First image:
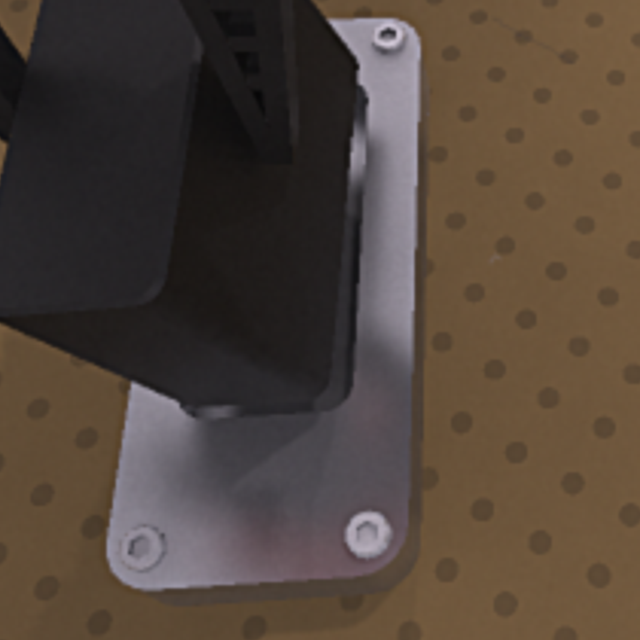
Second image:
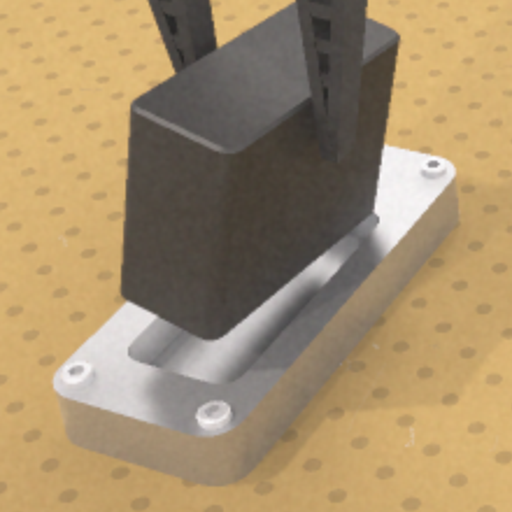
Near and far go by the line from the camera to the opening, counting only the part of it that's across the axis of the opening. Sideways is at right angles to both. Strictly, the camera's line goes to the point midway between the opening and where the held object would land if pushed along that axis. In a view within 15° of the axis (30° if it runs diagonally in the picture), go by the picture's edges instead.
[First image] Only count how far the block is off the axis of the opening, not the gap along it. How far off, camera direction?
1.6 mm too close to the camera.

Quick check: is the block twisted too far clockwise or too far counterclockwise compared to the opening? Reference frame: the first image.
clockwise

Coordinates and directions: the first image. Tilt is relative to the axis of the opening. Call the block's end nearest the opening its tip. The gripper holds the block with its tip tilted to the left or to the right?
The tip is tilted to the right.

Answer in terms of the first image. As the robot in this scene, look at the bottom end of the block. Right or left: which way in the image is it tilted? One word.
right

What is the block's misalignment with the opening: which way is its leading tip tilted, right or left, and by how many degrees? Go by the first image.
Right, 13 degrees
